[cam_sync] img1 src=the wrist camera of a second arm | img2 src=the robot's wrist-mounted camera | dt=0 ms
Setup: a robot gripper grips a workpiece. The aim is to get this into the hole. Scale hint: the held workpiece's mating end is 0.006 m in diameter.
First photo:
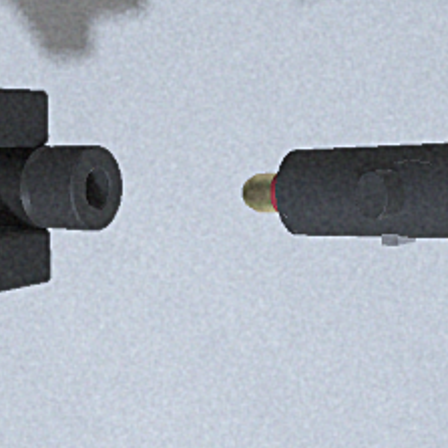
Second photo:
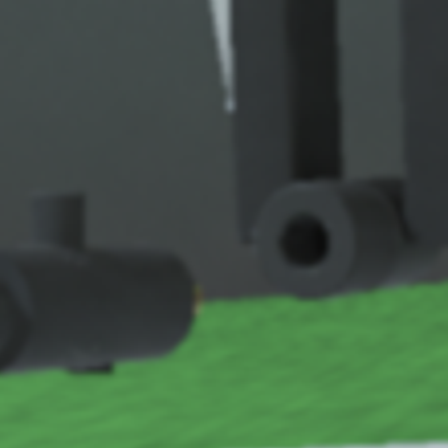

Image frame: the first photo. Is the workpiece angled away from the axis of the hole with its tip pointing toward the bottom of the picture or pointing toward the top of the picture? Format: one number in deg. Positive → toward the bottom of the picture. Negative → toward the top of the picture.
2
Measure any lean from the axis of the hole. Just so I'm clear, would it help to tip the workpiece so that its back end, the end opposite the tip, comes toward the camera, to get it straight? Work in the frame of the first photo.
No
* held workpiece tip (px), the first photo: (249, 193)
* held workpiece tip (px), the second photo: (185, 299)
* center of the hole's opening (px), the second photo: (304, 242)
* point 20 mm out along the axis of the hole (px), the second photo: (214, 253)
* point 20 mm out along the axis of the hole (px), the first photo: (201, 191)
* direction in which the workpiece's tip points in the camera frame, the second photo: [0.62, -0.02, 0.78]
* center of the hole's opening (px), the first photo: (98, 188)
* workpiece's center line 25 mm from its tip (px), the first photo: (407, 191)
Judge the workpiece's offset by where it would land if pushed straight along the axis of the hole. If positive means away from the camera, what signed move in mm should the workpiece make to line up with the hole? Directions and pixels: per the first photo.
-4.8 mm
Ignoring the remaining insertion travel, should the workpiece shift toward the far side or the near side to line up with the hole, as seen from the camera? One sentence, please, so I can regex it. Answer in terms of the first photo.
It should shift toward the near side.
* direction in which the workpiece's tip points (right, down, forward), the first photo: [-0.73, 0.03, 0.68]
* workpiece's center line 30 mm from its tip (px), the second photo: (30, 309)
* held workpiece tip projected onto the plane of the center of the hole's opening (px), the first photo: (115, 189)
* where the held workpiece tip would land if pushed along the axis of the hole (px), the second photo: (302, 282)
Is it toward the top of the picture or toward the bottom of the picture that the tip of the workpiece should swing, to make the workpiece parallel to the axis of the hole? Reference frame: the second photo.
up
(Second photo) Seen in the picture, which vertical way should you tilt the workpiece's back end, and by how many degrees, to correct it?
Down, 3°
